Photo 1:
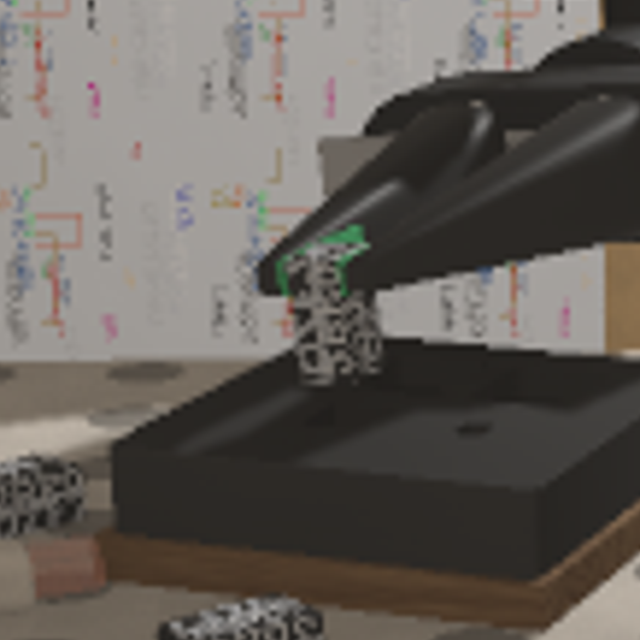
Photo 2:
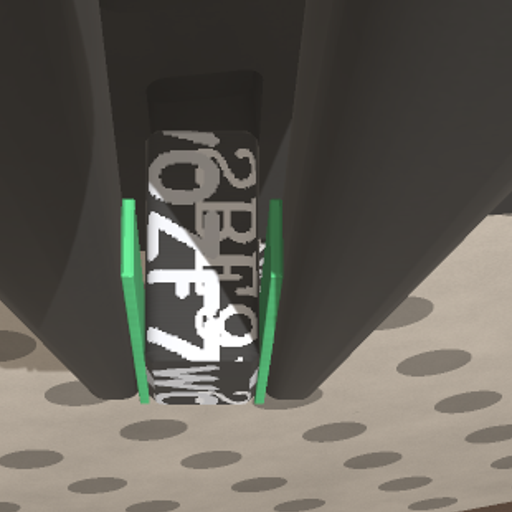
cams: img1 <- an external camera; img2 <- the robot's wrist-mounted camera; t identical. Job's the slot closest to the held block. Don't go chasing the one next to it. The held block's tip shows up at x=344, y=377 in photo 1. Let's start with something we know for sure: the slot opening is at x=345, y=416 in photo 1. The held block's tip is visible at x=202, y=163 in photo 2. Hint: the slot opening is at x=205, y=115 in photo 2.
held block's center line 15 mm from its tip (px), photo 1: x=334, y=308
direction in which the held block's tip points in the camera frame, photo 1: [0.08, 0.96, 0.28]
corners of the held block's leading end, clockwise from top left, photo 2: x=153, y=130, x=250, y=130, x=245, y=194, x=158, y=194
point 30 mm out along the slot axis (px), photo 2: x=231, y=343
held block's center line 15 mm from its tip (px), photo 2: x=202, y=280
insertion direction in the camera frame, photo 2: [-0.11, -0.98, 0.19]
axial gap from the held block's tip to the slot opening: 7.9 mm
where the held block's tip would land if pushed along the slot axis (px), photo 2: x=195, y=104
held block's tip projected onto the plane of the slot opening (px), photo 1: x=345, y=412

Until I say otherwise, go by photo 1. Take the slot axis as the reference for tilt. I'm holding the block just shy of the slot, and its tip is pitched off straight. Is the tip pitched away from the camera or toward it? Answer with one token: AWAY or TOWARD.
TOWARD

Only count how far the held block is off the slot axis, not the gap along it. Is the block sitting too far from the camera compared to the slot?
Yes

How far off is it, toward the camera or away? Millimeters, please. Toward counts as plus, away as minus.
-3.0 mm

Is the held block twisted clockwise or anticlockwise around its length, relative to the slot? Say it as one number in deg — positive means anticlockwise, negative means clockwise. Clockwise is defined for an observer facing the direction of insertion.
-0.7

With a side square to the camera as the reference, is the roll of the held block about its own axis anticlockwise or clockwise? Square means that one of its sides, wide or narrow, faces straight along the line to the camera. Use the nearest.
clockwise
